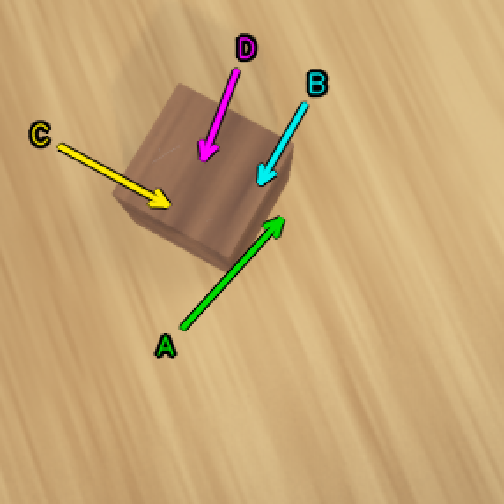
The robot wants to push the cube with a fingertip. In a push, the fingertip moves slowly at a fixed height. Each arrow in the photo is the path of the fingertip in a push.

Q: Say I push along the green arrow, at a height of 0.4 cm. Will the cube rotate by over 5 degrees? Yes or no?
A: Yes
